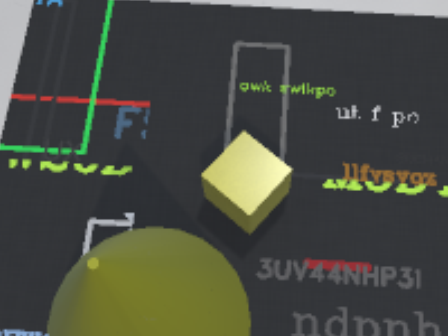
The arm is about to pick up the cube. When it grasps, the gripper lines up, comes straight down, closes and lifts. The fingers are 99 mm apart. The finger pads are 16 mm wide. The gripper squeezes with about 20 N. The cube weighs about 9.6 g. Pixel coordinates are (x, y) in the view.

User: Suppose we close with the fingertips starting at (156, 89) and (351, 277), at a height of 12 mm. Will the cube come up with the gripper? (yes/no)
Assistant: yes
